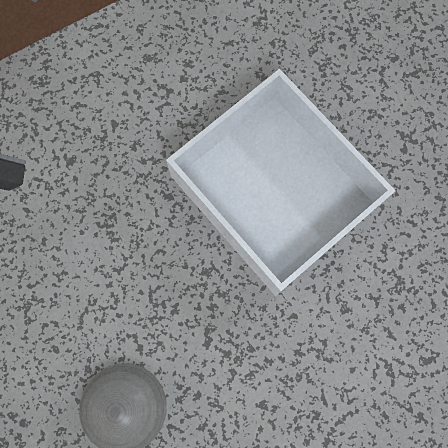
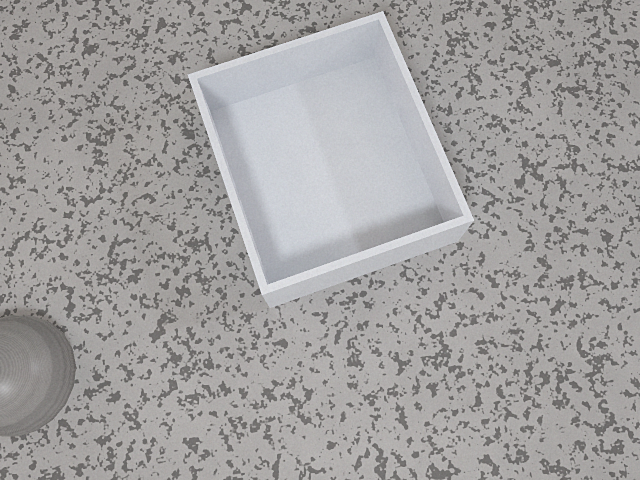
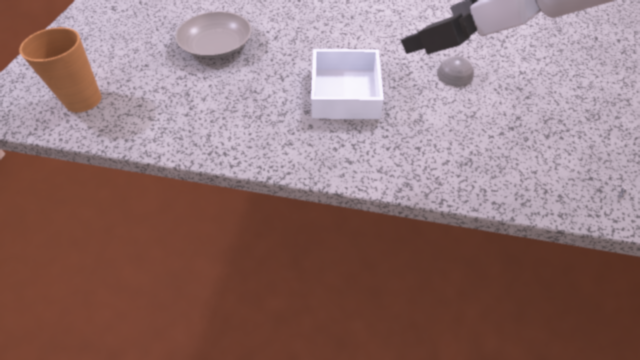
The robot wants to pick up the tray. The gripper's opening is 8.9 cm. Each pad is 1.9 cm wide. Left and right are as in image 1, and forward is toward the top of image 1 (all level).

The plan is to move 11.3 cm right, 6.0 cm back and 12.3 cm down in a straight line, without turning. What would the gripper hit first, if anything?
Nothing
